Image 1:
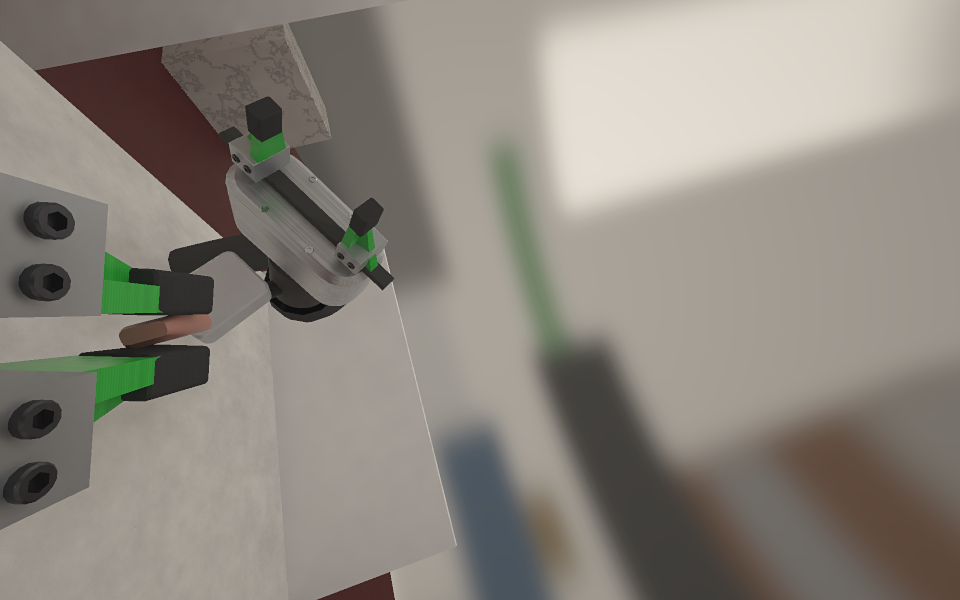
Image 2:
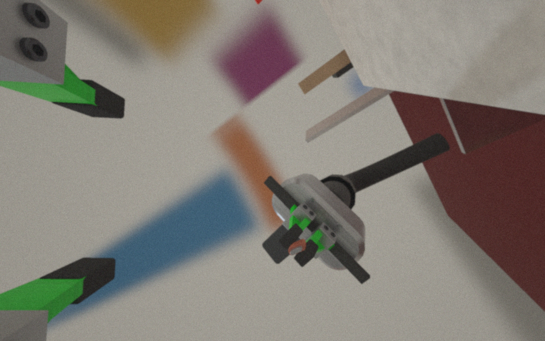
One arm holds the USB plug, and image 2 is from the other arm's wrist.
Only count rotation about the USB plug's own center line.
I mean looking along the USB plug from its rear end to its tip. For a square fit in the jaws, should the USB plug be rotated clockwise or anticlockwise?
Clockwise
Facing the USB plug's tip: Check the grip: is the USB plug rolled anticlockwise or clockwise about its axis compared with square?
Clockwise
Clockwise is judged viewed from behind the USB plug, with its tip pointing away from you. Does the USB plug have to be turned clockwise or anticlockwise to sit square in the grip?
Clockwise
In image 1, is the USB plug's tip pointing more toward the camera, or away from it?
Away
